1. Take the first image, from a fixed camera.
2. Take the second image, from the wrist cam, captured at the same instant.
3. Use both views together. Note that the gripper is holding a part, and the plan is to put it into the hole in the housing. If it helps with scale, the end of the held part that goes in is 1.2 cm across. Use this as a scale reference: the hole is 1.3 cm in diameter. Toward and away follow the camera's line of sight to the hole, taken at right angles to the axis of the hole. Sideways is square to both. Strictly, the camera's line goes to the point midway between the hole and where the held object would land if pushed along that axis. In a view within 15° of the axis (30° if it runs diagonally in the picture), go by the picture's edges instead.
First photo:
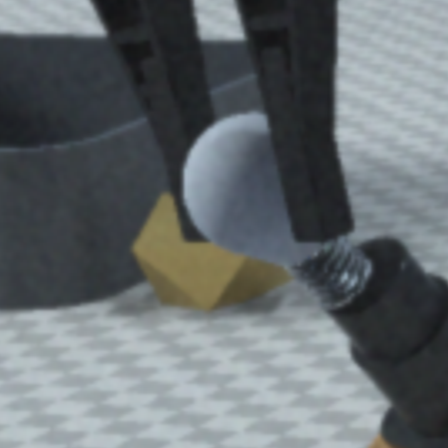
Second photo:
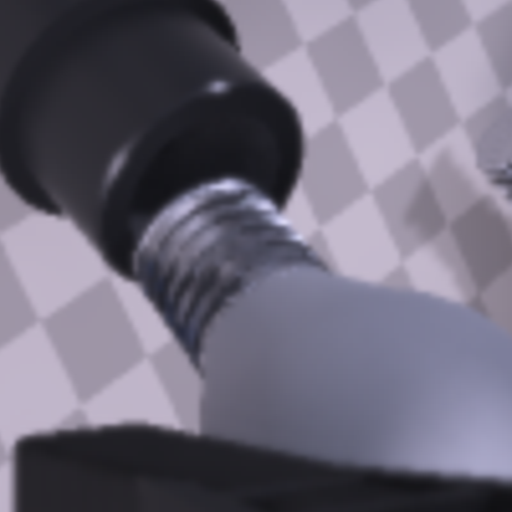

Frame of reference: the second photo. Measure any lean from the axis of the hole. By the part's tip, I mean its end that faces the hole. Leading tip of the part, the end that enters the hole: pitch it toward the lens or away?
Toward the lens
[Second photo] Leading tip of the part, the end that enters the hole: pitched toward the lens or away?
Away
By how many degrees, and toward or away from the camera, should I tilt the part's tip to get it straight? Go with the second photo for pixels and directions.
4 degrees, toward the camera.
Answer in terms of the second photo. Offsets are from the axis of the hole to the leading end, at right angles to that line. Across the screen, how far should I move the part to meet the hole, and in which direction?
2.8 mm to the right
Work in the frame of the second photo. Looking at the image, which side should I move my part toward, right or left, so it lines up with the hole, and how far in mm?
Right, 2.8 mm
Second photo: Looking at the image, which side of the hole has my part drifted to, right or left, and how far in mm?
Left, 2.8 mm
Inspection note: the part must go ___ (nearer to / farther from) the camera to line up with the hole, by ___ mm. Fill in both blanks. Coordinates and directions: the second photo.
Nearer to, 2.3 mm
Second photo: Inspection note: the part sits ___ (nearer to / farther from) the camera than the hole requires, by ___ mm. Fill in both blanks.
Farther from, 2.3 mm
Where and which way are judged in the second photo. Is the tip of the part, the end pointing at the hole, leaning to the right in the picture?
Yes
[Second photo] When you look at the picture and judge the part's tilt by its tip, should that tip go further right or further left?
The tip should go further left.
